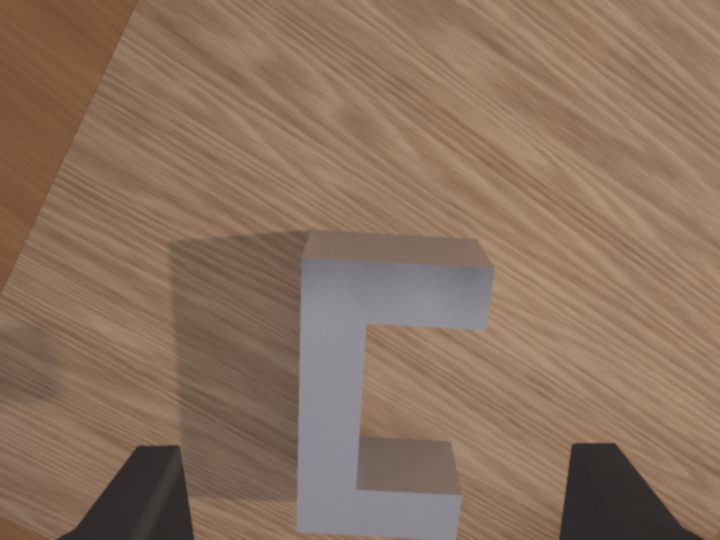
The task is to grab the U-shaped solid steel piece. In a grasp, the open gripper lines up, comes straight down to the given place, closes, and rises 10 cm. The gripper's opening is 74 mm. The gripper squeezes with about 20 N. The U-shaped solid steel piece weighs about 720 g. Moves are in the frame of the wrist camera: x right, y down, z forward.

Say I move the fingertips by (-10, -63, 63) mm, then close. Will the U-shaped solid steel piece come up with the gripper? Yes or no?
No
